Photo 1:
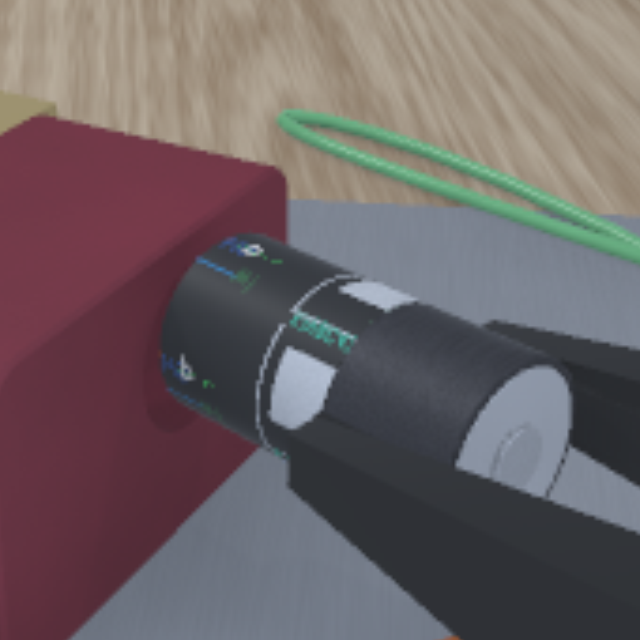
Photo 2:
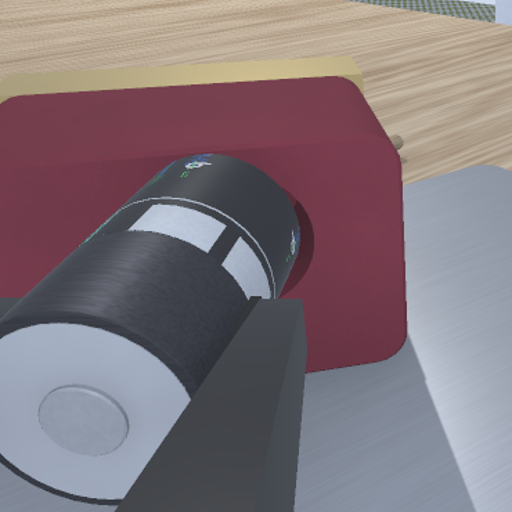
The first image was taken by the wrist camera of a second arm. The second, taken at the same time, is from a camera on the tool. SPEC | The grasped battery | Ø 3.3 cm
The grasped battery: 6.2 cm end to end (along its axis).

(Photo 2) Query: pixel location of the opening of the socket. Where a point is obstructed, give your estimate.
x=239, y=244

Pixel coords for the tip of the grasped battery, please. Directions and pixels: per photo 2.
x=221, y=228

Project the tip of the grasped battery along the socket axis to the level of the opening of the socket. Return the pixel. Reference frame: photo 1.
x=184, y=309

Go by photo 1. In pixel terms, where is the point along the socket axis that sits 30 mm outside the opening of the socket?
x=341, y=387

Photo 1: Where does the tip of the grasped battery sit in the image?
x=227, y=321

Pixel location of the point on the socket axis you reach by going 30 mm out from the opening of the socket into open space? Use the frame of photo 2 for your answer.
x=241, y=312

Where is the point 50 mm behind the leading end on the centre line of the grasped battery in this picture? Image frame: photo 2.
x=120, y=369

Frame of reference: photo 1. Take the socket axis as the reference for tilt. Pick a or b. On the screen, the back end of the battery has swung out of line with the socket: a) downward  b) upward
a

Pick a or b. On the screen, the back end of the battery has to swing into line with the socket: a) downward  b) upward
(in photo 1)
b

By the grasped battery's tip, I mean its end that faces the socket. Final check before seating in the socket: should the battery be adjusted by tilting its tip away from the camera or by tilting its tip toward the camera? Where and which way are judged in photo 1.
It should be adjusted by tilting its tip 14° toward the camera.

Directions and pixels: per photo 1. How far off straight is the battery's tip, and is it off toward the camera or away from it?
14°, away from the camera

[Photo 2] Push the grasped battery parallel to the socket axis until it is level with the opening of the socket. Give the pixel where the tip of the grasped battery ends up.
x=221, y=212

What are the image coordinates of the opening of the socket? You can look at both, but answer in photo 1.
x=192, y=343

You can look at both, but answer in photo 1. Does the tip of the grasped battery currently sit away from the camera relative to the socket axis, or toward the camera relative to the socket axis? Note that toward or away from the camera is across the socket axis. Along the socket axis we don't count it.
Toward

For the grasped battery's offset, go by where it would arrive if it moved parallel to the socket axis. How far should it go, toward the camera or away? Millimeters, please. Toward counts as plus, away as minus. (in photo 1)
-6.7 mm

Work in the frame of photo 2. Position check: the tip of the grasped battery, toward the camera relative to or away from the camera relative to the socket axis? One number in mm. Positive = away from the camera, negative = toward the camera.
-7.9
